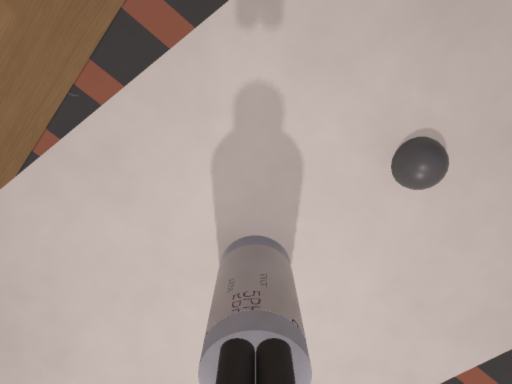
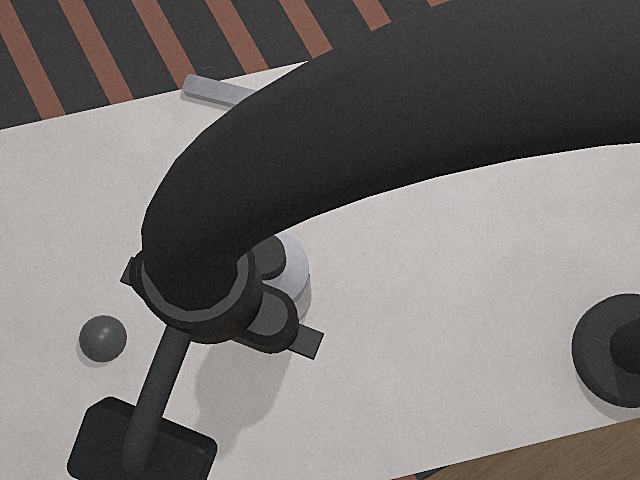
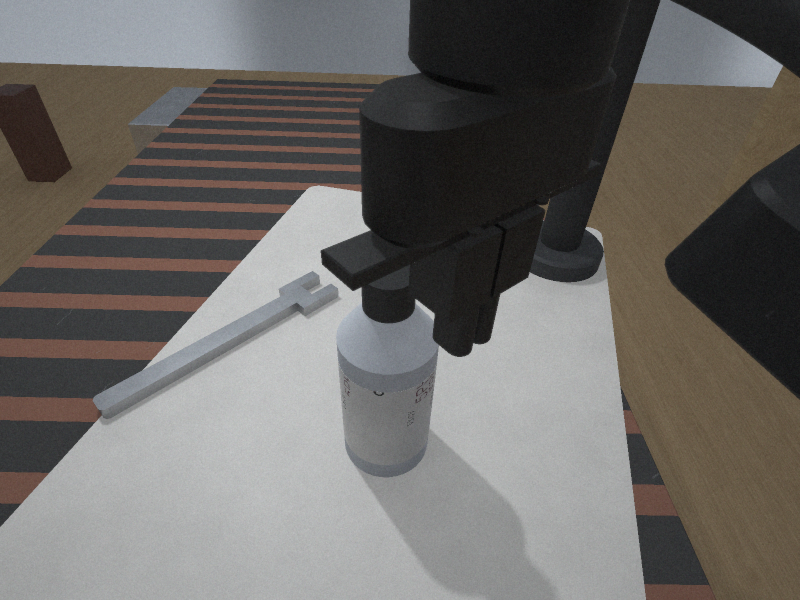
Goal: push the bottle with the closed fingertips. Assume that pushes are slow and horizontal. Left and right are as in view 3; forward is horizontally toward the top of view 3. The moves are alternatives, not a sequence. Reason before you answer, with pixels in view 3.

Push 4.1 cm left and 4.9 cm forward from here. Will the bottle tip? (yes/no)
Center of mass: [387, 382]
Path: [461, 336] to [374, 268]
The push is 14.1 cm up, and the edge of the base is 2.9 cm past the center of mass.
Tipping takes table friction over about 0.2, and most tables have more.
Answer: yes

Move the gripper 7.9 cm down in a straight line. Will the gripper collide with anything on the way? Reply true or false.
Path of the gripper's tip: [461, 336] to [445, 438]
Height above the table: 14.1 cm to 6.2 cm
Nothing is in the way.
Answer: false
